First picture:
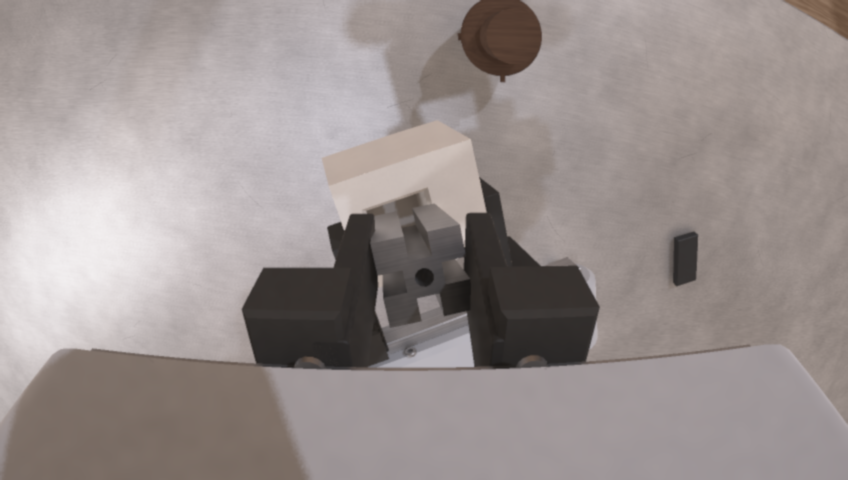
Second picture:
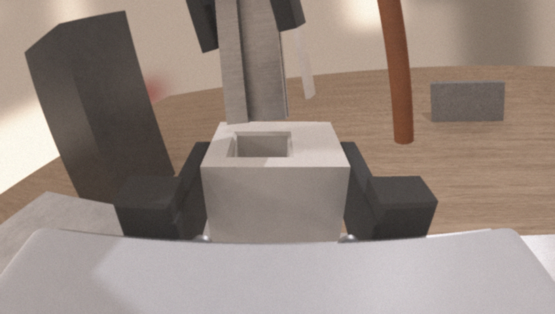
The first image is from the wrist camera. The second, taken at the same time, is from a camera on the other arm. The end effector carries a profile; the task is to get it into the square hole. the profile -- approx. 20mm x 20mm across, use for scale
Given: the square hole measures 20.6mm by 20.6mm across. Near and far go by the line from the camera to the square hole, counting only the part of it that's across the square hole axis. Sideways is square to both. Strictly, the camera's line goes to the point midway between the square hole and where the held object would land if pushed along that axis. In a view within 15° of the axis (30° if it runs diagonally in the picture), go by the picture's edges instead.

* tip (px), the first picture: (410, 239)
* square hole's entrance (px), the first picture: (403, 228)
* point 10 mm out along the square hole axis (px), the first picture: (410, 240)
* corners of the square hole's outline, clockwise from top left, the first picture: (366, 212), (424, 192), (438, 244), (383, 264)
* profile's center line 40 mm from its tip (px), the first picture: (420, 267)
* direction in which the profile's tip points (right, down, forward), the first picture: [-0.08, -0.17, 0.98]
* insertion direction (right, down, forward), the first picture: [-0.26, -0.39, 0.88]
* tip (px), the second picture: (260, 119)
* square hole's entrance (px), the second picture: (261, 143)
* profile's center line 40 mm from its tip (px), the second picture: (249, 13)
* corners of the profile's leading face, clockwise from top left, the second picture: (226, 125), (240, 120), (289, 115), (285, 119)
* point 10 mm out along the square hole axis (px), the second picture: (260, 118)
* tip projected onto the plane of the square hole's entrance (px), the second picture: (261, 143)
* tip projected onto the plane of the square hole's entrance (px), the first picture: (404, 228)
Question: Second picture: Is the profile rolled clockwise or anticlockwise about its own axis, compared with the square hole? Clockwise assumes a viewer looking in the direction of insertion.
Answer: clockwise
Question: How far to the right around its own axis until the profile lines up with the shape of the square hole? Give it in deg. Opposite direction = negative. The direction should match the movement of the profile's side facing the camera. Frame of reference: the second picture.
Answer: 5.8
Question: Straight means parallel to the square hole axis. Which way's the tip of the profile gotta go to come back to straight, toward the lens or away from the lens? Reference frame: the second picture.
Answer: Away
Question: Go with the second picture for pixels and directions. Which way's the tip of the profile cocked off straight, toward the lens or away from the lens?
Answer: Toward
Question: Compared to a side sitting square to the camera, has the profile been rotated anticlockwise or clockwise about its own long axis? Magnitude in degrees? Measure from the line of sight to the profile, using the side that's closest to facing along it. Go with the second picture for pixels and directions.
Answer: clockwise, 9.6°
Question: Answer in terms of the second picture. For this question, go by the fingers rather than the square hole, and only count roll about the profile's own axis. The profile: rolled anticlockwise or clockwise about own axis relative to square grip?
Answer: anticlockwise
